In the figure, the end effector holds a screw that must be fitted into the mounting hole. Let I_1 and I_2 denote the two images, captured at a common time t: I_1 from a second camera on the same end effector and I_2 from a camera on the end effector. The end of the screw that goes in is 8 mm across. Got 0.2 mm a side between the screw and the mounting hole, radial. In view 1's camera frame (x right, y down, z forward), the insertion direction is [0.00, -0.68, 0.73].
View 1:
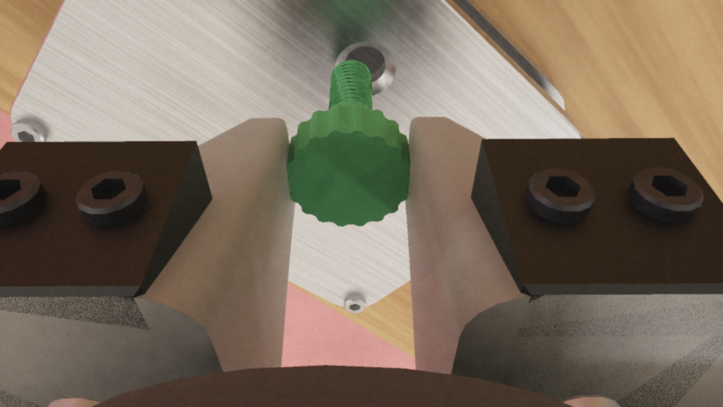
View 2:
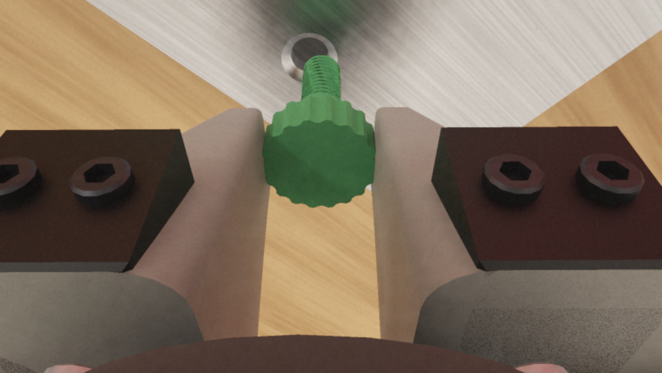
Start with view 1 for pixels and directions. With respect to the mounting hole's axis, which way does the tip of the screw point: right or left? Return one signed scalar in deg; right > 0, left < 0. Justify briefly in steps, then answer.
Tip at [351, 77]
30 mm back along its center line: [348, 179]
If it were straight, that would be at [348, 179]
The difference has a component of 0.0 px right
At about 6.63 px/mm, that's 0.0 / 6.63 = 0.0 mm
Its rear end leans asin(0.0 / 30) = 0° that way
Answer: 0
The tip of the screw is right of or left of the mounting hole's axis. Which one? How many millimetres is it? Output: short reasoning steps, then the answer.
Tip at [351, 77], mounting hole at [365, 70]
Gap along the axis ≈ 3.9 mm
Pushed straight in, it lands at [351, 67]
Its miss has a component of 13.6 px left
Scale that way ≈ 5.02 px/mm
Offset = 13.6 / 5.02 = 2.7 mm
Answer: Left, 2.7 mm
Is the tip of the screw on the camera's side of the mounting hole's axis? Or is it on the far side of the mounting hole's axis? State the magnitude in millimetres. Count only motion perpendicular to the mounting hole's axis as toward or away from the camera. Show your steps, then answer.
View 1: tip at [351, 77], mounting hole at [365, 70]
View 2: tip at [321, 71], mounting hole at [309, 59]
Let g be the gap along the axis, d the offset away from view 1's camera, and s the offset to the right in view 1
s ≈ -2.7 mm
In view 1 it looks 1.4 mm out along the axis: 0.49 g + 0.87 d + 0.02 s = 1.4
In view 2 it looks 2.2 mm out along the axis: 0.48 g - 0.87 d + 0.07 s = 2.2
Solving: g = 4.0 mm, d = -0.6 mm
Answer: Camera's side, 0.6 mm
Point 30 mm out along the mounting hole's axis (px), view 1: [366, 165]
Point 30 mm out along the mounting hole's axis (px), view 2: [303, 146]
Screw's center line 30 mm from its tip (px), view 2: [319, 164]
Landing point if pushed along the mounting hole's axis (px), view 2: [322, 61]
